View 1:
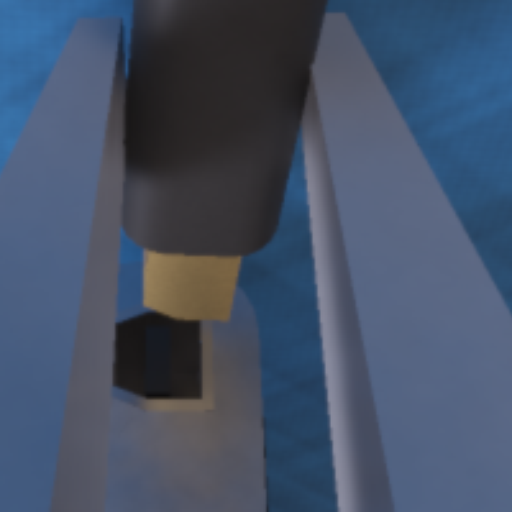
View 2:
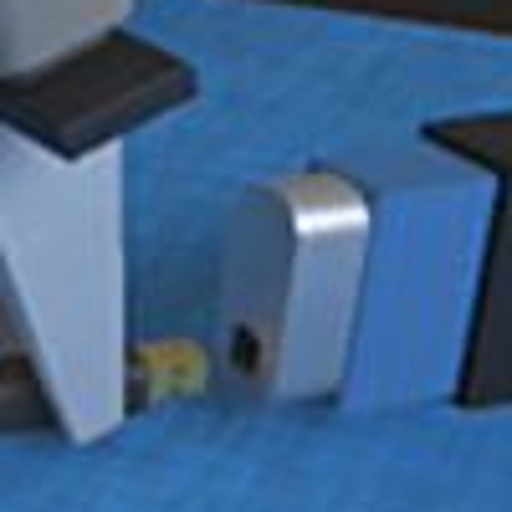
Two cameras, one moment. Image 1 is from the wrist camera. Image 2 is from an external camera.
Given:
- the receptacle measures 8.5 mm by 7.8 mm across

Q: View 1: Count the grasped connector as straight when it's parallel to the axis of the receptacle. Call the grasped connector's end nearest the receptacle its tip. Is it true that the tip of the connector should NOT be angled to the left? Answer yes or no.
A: yes
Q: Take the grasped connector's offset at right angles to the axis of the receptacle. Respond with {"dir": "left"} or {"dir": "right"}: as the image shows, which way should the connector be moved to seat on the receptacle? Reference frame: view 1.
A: {"dir": "left"}
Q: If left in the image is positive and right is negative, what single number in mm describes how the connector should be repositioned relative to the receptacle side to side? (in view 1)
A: +2.4 mm
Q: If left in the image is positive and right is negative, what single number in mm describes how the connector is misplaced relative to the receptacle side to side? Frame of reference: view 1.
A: -2.4 mm
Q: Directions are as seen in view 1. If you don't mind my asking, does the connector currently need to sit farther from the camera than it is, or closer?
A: closer
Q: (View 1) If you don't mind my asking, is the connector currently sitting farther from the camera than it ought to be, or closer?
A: farther
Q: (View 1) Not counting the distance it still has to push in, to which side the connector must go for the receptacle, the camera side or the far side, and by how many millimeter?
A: To the camera side, 3.1 mm.
